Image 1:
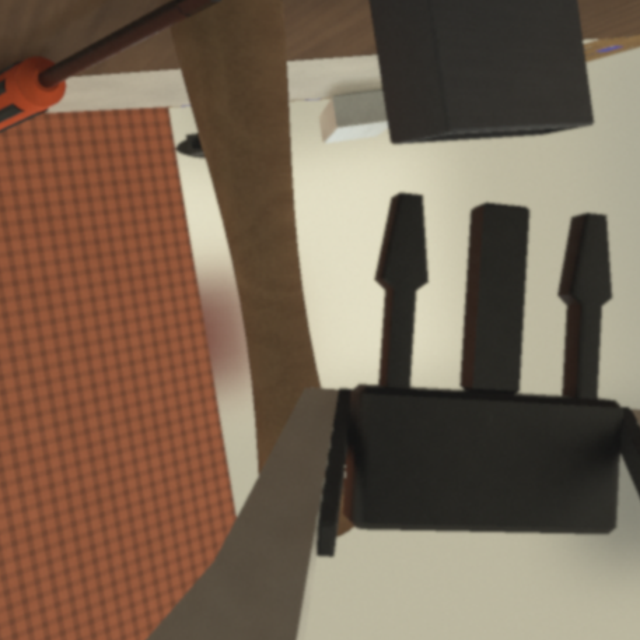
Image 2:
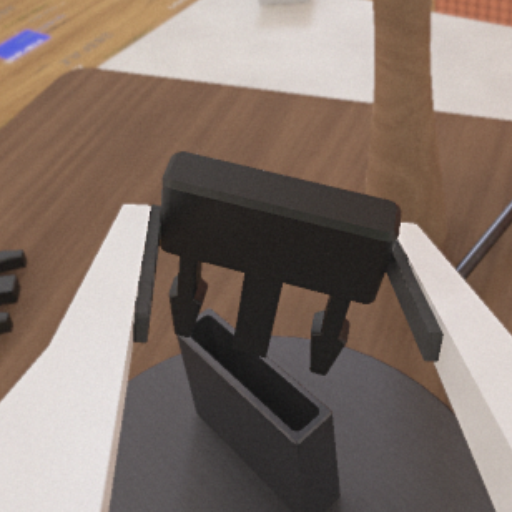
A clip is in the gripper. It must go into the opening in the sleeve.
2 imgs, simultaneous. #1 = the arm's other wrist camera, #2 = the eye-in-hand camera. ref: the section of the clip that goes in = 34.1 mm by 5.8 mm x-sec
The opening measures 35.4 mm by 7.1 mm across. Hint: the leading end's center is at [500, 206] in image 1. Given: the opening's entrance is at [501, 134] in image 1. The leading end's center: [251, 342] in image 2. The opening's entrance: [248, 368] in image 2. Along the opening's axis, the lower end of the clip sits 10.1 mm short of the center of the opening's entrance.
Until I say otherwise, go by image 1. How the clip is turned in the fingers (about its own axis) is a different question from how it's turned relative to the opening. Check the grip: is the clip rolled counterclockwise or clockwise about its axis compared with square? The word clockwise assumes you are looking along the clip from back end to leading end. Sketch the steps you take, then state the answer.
Across its leading end, its midline runs from [394, 195] to [599, 217]
Square in the fingers, that would run from [391, 198] to [608, 213]
So it's rolled about 13° clockwise
Final answer: Clockwise

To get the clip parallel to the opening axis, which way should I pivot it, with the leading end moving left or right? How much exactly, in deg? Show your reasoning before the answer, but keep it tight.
Leading end at [500, 206]
30 mm back along its center line: [487, 419]
If it were straight, that would be at [529, 413]
The difference has a component of 41.9 px left
At about 7.13 px/mm, that's 41.9 / 7.13 = 5.9 mm
Its back end leans asin(5.9 / 30) = 11° that way, so its leading end points right
Final answer: 11 degrees left

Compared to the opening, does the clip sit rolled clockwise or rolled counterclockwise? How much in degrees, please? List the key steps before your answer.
Across its leading end, its midline runs from [394, 195] to [599, 217]
Matched to the opening, that would run from [433, 187] to [556, 222]
So it's rolled about 36° counterclockwise
Final answer: 36 degrees counterclockwise

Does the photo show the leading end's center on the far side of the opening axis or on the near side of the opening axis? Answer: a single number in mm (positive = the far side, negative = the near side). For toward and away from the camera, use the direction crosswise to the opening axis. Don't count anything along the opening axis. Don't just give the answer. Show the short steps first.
Image 1: leading end at [500, 206], opening at [501, 134]
Image 2: leading end at [251, 342], opening at [248, 368]
Let g be the gap along the axis, d the offset away from image 1's camera, and s the offset to the right in image 1
s ≈ -1.6 mm
In image 1 it looks 10.0 mm out along the axis: 1.0 g + 0.07 d = 10.0
In image 2 it looks 4.7 mm out along the axis: 0.62 g + 0.79 d = 4.7
Solving: g = 10.1 mm, d = -2.0 mm
Final answer: -2.0

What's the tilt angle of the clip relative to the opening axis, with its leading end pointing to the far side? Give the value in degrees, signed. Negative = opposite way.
10

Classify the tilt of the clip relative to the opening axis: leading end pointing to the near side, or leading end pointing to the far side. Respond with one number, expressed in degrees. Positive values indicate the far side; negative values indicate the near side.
10

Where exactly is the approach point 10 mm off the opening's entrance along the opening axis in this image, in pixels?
[511, 203]

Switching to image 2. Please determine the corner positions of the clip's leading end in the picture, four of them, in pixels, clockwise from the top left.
[181, 310], [330, 350], [326, 376], [173, 334]

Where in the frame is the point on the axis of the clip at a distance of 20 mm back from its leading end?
[263, 282]

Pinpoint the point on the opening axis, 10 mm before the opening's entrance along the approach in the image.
[242, 336]

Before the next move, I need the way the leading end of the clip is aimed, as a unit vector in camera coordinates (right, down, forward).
[-0.06, 0.74, 0.67]

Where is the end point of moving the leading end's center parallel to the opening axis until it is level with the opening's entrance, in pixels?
[257, 375]

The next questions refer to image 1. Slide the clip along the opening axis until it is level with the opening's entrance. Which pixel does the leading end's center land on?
[489, 135]
